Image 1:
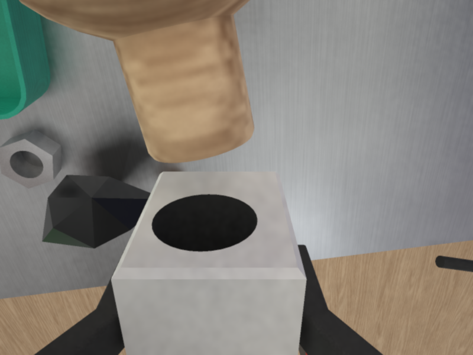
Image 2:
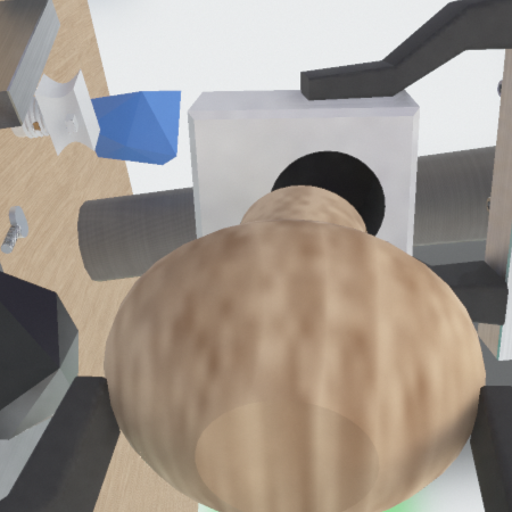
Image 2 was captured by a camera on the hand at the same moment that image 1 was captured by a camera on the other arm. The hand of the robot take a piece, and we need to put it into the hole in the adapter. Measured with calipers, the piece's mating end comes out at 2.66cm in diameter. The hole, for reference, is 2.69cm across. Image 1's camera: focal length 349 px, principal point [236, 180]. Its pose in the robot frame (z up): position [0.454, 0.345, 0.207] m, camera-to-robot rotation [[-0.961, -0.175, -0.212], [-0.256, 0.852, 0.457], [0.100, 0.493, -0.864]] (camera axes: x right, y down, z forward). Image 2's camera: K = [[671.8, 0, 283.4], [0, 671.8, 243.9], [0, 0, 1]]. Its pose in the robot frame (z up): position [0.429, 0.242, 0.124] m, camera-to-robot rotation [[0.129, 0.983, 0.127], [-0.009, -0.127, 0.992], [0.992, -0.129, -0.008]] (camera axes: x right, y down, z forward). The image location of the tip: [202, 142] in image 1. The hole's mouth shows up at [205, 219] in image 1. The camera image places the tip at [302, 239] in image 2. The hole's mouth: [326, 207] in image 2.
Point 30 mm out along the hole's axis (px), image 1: [199, 102]
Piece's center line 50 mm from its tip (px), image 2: [288, 431]
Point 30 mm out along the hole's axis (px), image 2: [332, 259]
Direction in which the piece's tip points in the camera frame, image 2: [0.06, -0.55, 0.83]
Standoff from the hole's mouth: 18.7 mm
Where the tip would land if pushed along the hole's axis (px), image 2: [302, 209]
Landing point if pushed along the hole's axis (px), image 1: [205, 207]
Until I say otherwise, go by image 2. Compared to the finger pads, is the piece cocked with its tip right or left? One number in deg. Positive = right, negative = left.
0
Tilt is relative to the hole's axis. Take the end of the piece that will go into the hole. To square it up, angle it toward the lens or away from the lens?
Away from the lens
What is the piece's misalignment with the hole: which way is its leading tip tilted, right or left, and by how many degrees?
Right, 3 degrees
